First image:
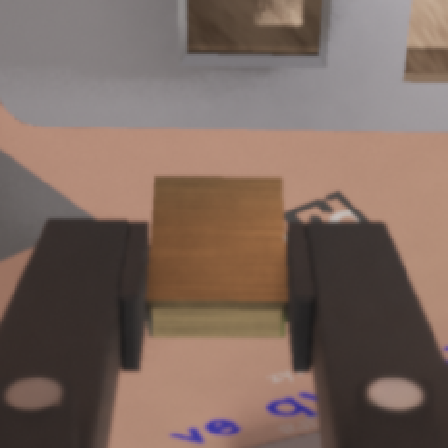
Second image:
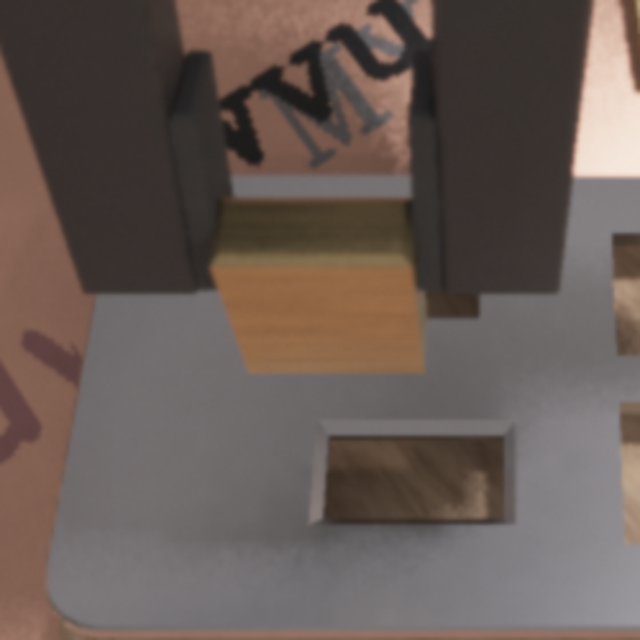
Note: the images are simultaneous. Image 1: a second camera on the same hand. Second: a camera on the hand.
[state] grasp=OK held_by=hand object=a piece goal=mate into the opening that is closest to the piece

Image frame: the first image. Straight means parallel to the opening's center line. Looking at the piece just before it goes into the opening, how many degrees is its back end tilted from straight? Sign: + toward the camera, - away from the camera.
-6°
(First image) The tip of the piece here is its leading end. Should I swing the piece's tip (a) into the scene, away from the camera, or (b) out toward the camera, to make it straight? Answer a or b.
a
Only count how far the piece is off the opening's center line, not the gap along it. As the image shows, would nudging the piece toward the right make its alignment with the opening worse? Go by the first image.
No
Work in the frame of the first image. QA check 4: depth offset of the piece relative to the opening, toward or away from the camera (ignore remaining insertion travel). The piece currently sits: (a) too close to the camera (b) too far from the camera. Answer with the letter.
b
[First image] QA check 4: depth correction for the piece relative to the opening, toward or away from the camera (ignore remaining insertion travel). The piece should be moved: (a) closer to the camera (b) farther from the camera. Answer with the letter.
a
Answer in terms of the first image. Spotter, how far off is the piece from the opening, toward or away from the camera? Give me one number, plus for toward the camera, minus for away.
-4.3 mm
